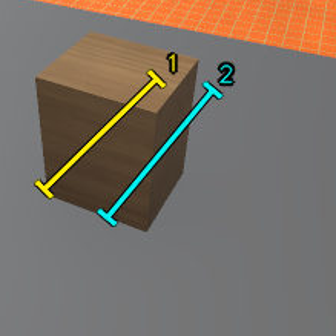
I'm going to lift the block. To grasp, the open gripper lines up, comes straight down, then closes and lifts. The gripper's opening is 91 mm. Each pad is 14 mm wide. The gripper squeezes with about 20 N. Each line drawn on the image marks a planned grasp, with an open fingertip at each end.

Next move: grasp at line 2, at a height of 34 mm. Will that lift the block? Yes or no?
Yes
